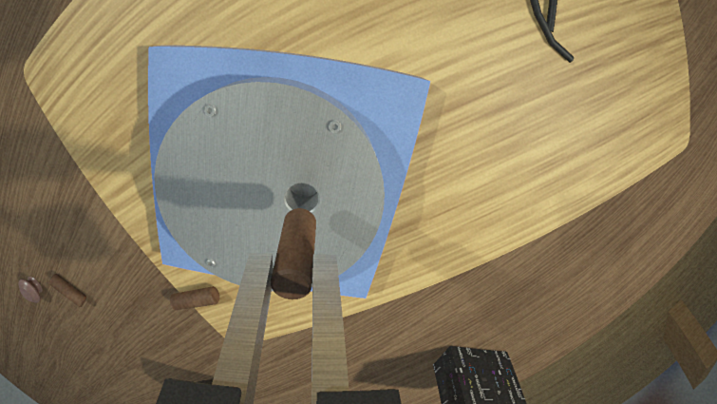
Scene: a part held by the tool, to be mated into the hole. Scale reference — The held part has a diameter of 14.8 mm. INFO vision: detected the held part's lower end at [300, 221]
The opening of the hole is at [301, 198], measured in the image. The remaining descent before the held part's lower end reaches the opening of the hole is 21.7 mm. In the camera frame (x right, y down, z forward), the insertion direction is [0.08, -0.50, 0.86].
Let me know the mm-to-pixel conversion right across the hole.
1.9
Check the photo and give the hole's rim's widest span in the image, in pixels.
33
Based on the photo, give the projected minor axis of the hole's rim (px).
29
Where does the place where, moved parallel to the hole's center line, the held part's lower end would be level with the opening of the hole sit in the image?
[303, 199]
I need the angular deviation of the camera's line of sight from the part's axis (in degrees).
32
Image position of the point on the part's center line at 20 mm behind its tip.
[296, 247]
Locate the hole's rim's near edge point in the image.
[304, 184]
